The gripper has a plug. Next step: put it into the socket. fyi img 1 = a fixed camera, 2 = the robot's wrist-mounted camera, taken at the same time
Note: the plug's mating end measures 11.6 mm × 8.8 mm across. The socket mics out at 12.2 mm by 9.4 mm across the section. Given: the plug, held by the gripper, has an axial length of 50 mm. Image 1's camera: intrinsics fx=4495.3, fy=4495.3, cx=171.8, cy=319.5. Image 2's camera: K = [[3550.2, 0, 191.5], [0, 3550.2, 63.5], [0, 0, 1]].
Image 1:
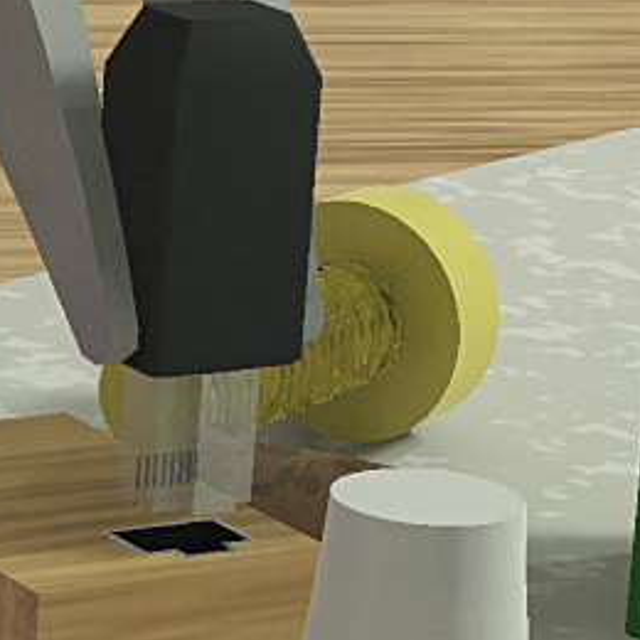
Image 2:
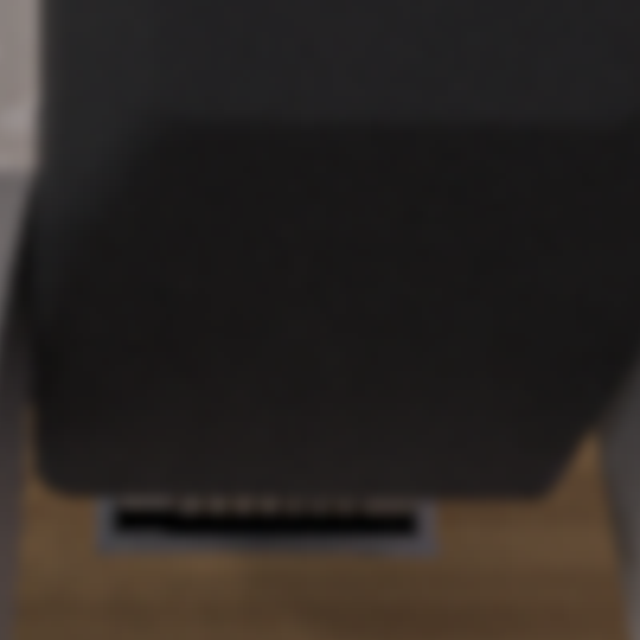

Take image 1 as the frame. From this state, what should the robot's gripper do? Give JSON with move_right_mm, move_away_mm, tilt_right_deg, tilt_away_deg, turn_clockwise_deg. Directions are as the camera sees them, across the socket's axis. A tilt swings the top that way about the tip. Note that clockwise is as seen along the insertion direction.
{"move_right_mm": -0.2, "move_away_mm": -0.1, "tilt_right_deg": 0, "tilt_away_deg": 0, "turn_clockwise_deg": 0}
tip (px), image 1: (184, 500)
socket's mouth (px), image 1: (180, 536)
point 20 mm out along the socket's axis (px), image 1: (192, 344)
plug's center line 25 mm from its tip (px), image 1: (200, 258)
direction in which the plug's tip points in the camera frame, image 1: [-0.07, 0.97, 0.25]
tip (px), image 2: (267, 426)
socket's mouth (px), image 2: (266, 448)
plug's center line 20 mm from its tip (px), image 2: (306, 284)
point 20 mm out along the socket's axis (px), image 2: (304, 315)
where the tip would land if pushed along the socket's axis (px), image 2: (261, 448)
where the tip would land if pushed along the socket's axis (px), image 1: (181, 536)
